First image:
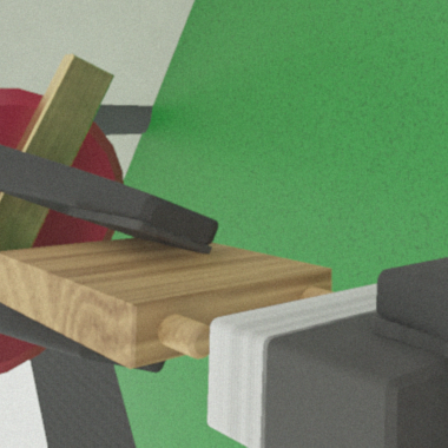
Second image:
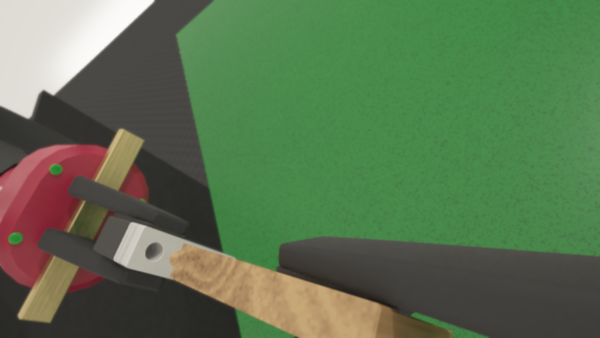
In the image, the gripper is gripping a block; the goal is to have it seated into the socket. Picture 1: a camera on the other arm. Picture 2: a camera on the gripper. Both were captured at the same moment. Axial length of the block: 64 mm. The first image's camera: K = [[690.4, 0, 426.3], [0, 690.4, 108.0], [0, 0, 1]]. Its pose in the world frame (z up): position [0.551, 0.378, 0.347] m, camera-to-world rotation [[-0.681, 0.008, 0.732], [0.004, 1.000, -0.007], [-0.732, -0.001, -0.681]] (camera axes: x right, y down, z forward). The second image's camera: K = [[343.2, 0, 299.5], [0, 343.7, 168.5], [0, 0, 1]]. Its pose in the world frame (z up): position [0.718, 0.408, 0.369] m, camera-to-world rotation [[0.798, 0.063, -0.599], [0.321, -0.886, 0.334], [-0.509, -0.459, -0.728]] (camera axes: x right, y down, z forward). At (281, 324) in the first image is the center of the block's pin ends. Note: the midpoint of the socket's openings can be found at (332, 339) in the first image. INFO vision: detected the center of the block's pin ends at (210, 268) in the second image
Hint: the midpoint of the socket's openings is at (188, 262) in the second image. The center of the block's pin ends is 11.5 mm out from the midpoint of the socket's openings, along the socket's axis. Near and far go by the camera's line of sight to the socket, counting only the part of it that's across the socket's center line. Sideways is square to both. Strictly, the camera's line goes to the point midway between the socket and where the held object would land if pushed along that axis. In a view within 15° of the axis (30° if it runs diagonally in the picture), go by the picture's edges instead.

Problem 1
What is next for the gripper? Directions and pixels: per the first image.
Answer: It's lined up and straight, so slide it straight in.
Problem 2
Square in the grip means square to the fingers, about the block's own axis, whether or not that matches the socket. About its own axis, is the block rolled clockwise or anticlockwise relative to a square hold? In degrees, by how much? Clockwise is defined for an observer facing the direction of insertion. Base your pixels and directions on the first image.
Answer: 23° clockwise
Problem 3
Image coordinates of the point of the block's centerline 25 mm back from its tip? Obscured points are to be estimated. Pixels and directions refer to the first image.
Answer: (189, 294)
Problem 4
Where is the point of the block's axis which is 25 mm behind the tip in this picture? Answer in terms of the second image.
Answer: (267, 289)
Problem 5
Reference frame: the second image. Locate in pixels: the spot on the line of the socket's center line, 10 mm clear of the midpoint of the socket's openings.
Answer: (205, 268)
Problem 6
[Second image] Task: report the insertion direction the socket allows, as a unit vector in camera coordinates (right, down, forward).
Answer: [-0.74, -0.02, 0.67]
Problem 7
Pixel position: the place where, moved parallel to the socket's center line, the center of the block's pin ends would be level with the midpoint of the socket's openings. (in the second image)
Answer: (189, 261)
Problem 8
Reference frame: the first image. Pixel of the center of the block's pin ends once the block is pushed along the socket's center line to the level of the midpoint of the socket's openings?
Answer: (334, 342)
